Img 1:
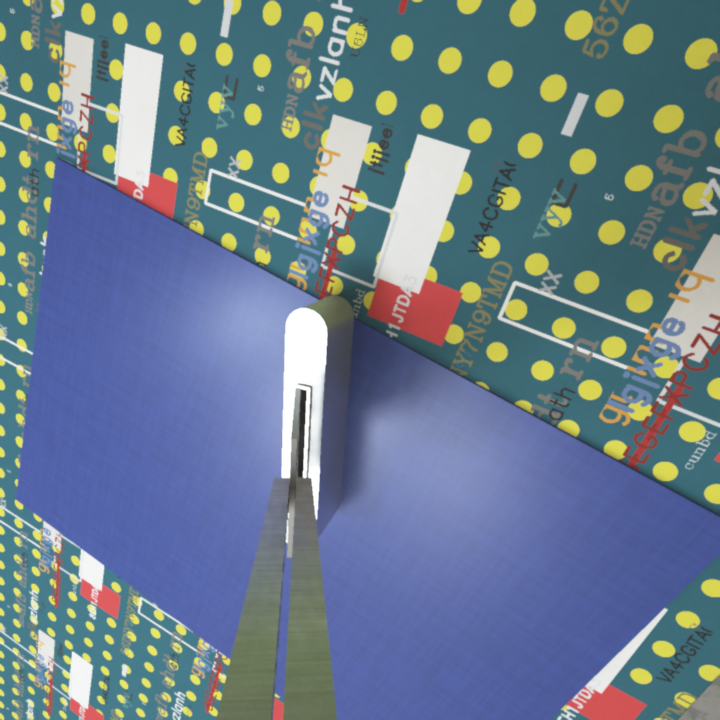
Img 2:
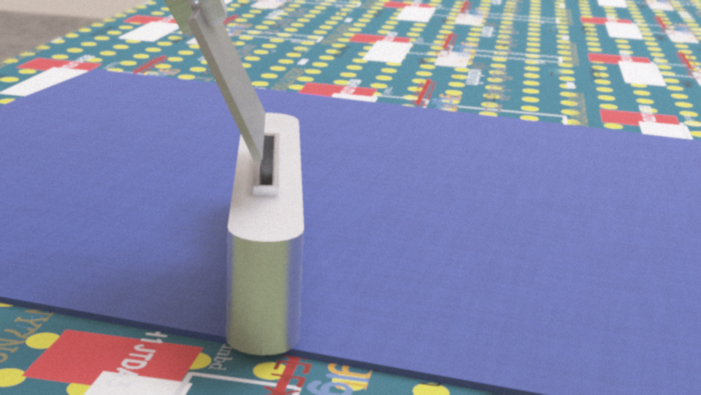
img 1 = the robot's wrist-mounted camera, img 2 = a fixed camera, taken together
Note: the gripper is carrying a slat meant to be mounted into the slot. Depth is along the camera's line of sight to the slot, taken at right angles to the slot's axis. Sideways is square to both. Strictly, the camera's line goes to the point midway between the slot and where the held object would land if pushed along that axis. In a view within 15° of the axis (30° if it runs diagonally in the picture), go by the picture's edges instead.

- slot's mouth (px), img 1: (300, 441)
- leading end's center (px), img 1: (296, 440)
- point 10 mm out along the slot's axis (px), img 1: (289, 451)
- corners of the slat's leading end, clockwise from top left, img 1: (295, 387), (300, 387), (296, 488), (291, 488)
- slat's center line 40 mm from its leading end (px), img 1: (292, 495)
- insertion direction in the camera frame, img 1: [0.35, -0.27, 0.90]
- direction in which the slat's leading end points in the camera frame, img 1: [-0.09, -0.33, 0.94]
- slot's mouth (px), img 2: (266, 157)
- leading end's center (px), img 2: (260, 136)
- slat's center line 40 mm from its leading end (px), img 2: (203, 15)
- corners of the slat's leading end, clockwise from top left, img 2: (259, 116), (265, 113), (262, 159), (254, 163)
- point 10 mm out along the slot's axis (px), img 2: (267, 126)
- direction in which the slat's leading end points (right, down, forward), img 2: [0.39, 0.86, 0.32]
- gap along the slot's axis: 8 mm
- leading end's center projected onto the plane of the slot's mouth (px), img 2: (260, 162)
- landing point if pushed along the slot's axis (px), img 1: (304, 432)
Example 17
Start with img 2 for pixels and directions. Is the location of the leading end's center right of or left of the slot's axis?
left
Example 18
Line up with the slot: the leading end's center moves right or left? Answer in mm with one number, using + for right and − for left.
2
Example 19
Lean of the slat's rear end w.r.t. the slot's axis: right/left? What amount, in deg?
left, 26 degrees
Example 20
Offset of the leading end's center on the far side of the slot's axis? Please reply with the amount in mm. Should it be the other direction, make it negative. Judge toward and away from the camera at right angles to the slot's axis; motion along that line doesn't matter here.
-6
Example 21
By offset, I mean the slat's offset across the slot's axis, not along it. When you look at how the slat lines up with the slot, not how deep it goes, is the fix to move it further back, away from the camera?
Yes
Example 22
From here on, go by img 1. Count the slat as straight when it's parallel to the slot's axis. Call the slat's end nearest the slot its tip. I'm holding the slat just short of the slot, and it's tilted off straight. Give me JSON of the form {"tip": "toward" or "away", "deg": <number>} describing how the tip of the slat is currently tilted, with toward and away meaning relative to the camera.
{"tip": "away", "deg": 16}
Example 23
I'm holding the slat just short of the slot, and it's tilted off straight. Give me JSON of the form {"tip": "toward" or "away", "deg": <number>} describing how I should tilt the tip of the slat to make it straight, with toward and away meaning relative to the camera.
{"tip": "toward", "deg": 16}
